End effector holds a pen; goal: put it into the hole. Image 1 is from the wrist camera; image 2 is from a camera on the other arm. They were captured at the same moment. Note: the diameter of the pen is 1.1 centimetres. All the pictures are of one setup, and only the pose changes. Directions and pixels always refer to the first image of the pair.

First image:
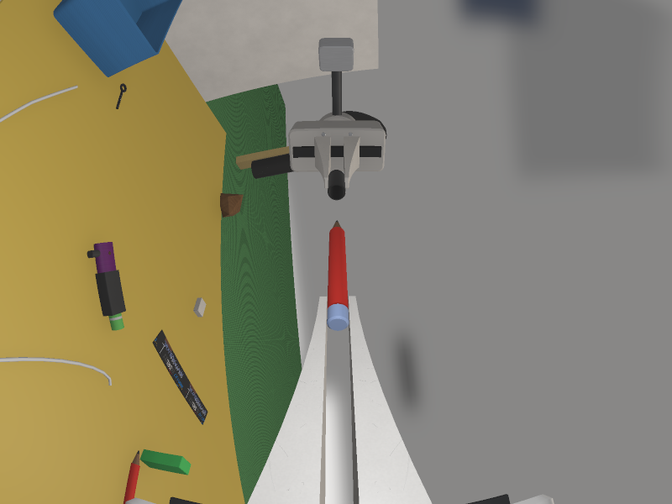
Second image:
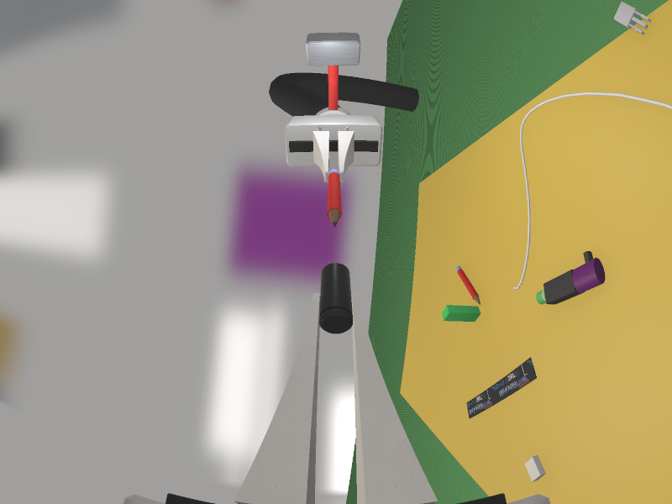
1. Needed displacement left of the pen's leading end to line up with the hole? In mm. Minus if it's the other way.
0.0
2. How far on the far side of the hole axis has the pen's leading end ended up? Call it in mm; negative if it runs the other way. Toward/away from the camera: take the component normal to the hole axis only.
0.0
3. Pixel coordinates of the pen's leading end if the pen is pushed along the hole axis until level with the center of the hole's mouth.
[336, 192]

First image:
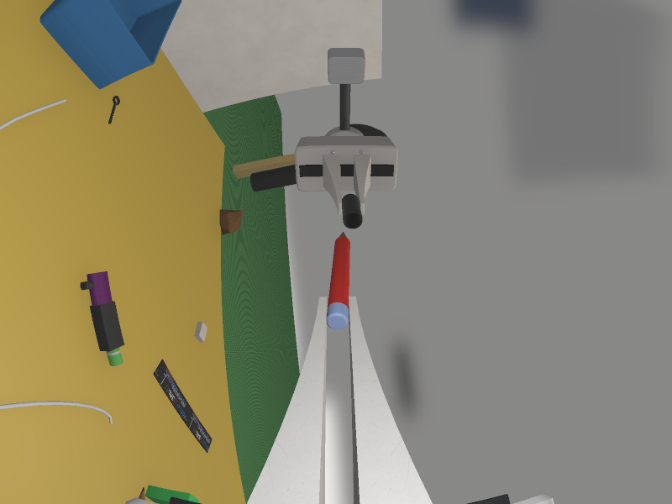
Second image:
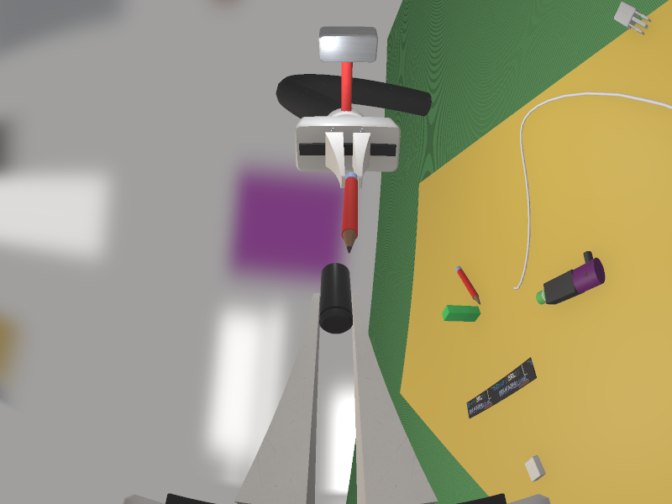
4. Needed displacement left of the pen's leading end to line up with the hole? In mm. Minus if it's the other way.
-8.6
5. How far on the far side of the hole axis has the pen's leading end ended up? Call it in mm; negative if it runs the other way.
-1.3
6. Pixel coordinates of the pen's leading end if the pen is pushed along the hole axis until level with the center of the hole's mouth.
[342, 220]

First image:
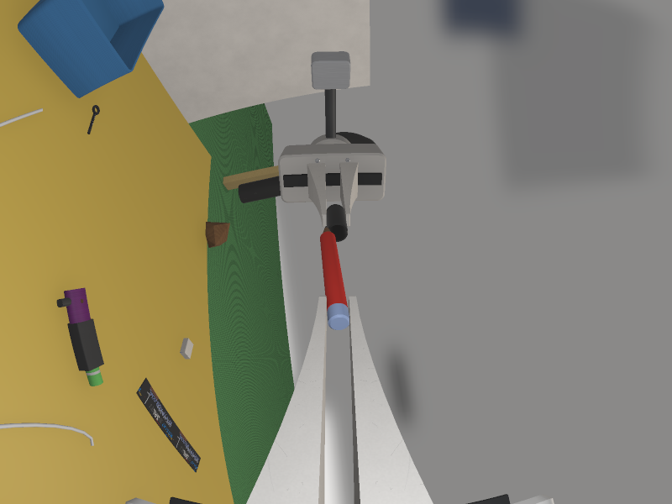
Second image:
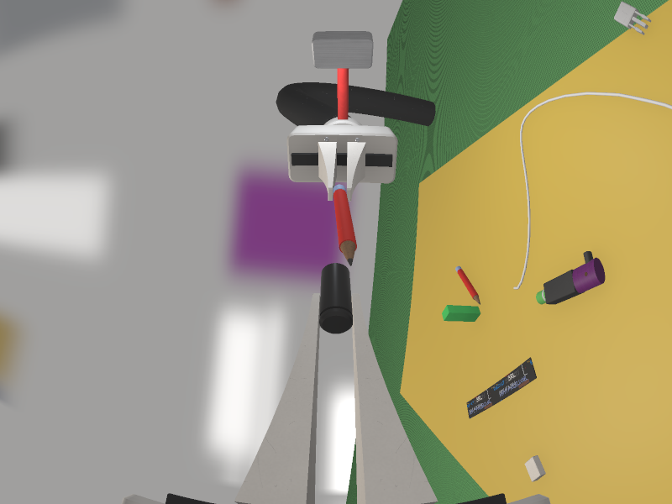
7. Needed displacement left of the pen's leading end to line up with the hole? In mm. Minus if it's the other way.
-8.4
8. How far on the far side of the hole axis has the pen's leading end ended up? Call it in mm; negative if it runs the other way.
-6.4
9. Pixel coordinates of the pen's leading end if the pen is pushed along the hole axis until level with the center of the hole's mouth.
[326, 226]

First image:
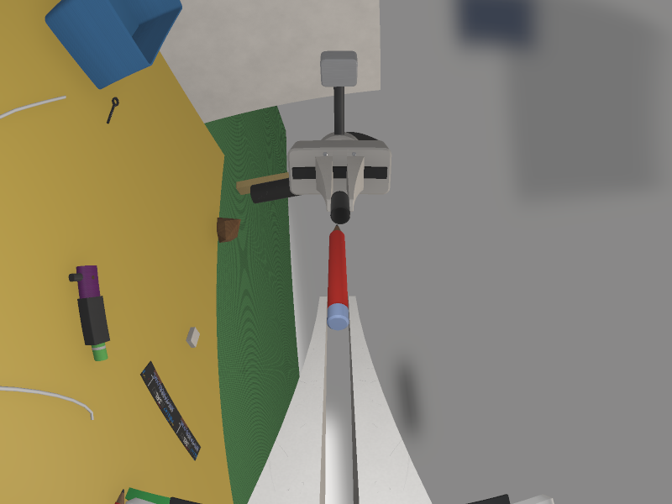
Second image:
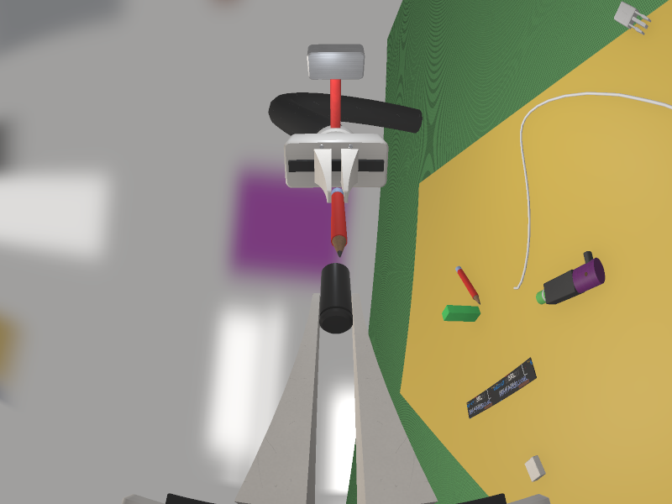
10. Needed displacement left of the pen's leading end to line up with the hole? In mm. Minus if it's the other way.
-2.9
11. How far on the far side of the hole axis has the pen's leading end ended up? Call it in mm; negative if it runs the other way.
0.4
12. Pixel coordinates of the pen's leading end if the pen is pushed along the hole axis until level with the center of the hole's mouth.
[336, 216]

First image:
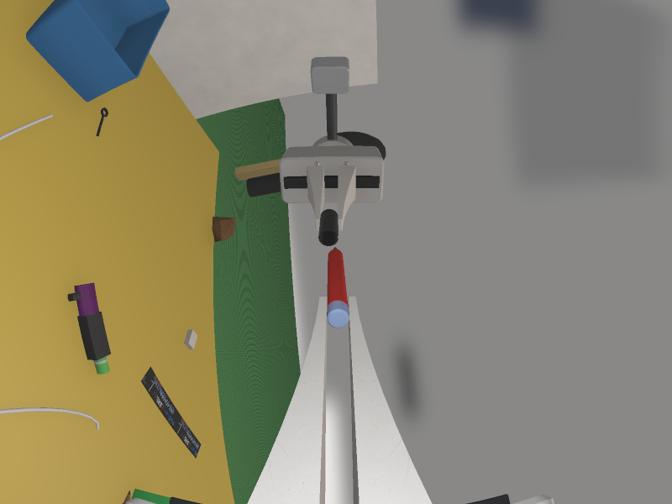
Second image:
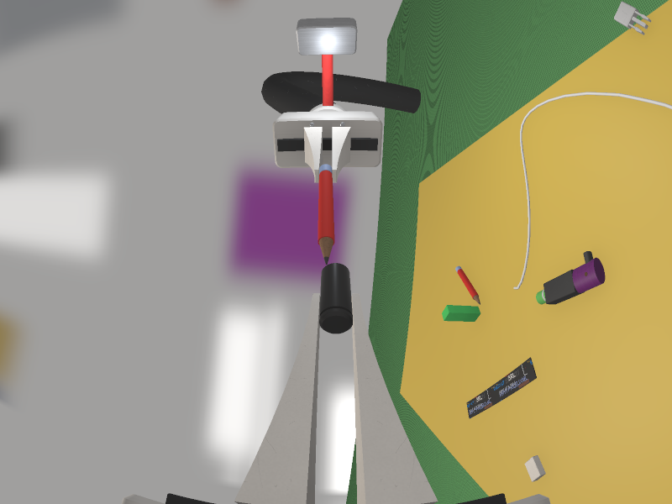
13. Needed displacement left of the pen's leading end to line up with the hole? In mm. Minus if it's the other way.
5.4
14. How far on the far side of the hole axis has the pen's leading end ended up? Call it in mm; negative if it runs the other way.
1.7
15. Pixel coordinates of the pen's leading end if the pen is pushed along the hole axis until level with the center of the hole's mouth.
[335, 239]

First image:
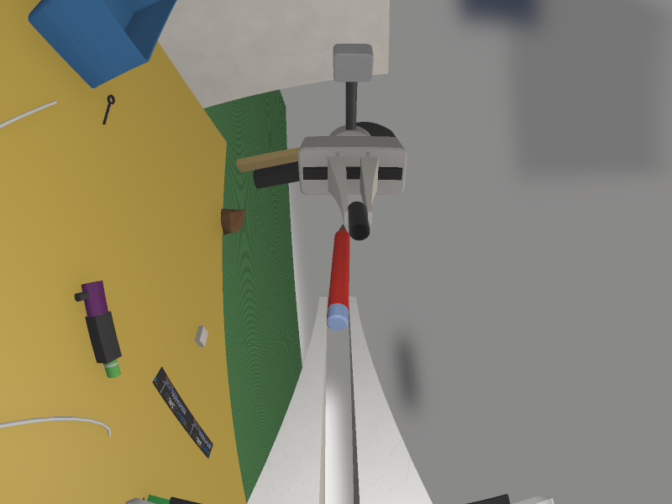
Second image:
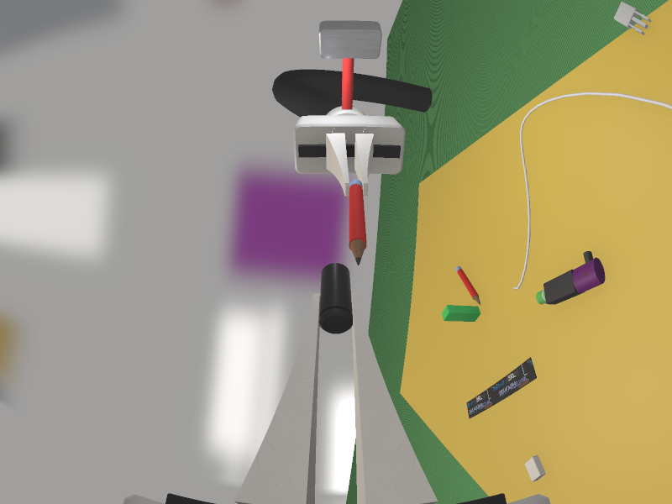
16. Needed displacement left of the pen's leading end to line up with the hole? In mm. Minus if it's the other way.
-12.3
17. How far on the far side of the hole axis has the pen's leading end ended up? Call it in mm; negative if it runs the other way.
-7.6
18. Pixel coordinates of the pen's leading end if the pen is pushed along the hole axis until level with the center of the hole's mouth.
[342, 224]
